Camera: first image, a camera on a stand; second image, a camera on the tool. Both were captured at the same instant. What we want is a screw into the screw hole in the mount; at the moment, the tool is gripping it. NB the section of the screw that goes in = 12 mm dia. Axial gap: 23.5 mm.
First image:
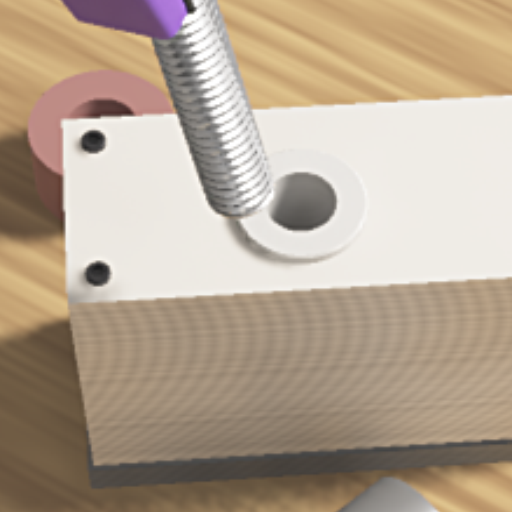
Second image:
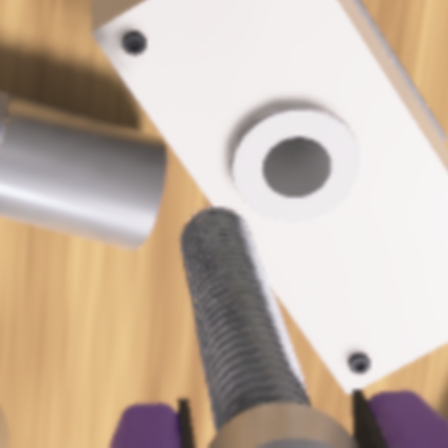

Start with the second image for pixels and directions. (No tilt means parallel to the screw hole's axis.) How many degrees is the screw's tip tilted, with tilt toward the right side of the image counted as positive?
-3°
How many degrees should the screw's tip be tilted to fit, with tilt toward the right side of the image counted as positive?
3°
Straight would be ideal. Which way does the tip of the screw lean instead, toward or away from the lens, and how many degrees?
Away from the lens, 11°
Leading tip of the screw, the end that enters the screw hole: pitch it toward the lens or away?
Toward the lens
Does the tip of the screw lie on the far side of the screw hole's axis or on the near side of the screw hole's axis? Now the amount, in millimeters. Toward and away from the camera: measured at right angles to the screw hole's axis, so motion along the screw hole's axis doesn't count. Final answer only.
near side, 5 mm
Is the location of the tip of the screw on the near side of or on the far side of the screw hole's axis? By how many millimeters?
near side, 5 mm
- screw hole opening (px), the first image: [301, 201]
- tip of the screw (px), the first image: [241, 193]
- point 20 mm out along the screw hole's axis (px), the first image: [299, 136]
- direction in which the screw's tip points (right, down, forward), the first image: [0.14, 0.58, 0.80]
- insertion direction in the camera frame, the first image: [-0.04, 0.50, 0.87]
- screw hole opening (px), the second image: [296, 167]
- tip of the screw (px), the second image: [215, 240]
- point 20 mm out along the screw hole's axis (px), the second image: [317, 233]
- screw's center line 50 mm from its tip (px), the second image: [261, 411]
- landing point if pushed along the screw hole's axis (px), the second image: [202, 161]
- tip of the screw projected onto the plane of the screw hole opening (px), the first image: [246, 269]
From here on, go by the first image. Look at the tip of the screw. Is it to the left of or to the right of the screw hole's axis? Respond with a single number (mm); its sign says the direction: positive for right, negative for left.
-10
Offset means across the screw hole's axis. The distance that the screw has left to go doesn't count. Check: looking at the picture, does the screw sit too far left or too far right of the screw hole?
Too far left
